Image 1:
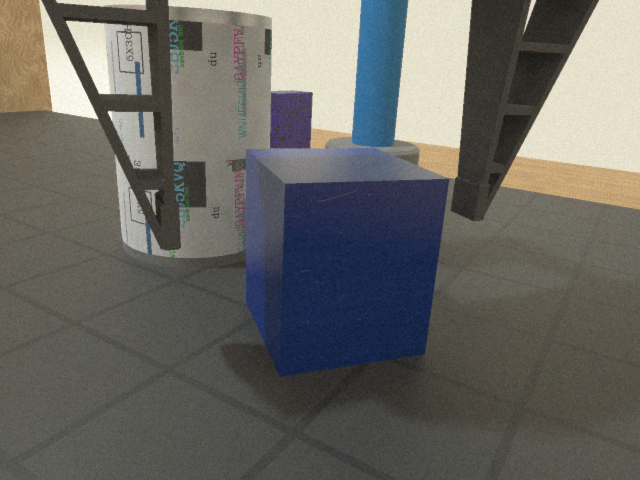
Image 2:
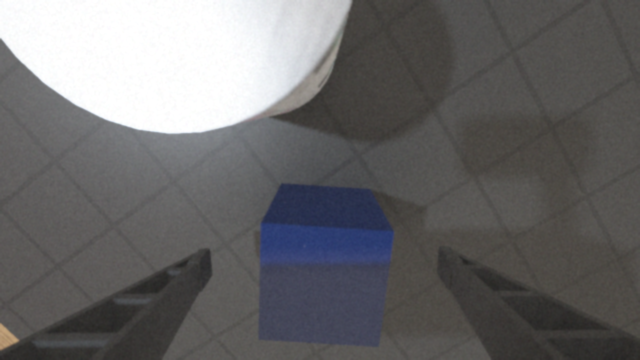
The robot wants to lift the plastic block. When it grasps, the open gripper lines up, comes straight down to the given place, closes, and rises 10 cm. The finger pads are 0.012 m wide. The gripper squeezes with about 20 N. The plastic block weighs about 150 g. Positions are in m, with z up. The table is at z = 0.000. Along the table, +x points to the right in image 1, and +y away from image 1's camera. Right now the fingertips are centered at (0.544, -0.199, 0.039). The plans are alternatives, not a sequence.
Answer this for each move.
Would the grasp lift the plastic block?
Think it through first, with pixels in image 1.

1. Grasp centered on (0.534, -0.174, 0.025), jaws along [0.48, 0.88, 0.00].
Open fingertips: (221, 284) and (362, 208)
Their height above the table: 0.025 m
Way in: clear.
The fingers overlap it by 0.036 m from their tips.
They meet a corner or a slope.
That's too steep for friction to hold.
Answer: No.

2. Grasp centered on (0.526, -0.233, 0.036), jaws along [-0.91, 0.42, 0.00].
Open fingertips: (133, 235) and (469, 316)
Their height above the table: 0.036 m
Way in: clear.
The fingers overlap it by 0.025 m from their tips.
They meet a corner or a slope.
That's too steep for friction to hold.
Answer: No.

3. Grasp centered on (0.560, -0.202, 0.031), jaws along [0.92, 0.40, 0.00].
Open fingertips: (228, 272) and (501, 240)
Their height above the table: 0.031 m
Way in: clear.
The fingers overlap it by 0.031 m from their tips.
Width at the pads: 0.051 m
Once gripped, the pads press on it head-on.
Weight: about 150 g
Center of mass: (333, 248), 0.009 m horizontally from the middle of where it's gripped
The pads can hold that.
Answer: Yes.

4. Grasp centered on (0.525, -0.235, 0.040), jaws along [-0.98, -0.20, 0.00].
Open fingertips: (66, 266) and (451, 255)
Their height above the table: 0.040 m
Way in: clear.
The fingers overlap it by 0.022 m from their tips.
They meet a corner or a slope.
That's too steep for friction to hold.
Answer: No.

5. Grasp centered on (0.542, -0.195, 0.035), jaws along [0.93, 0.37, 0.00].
Open fingertips: (174, 246) and (455, 222)
Their height above the table: 0.035 m
Way in: clear.
The fingers overlap it by 0.026 m from their tips.
Width at the pads: 0.052 m
Once gripped, the pads press on it head-on.
Weight: about 150 g
Center of mass: (333, 248), 0.004 m horizontally from the middle of where it's gripped
The pads can hold that.
Answer: Yes.

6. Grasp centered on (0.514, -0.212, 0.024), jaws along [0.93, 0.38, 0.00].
Open fingertips: (66, 299) and (387, 262)
Their height above the table: 0.024 m
Way in: a finger hits the plastic block at (397, 158).
Answer: No.
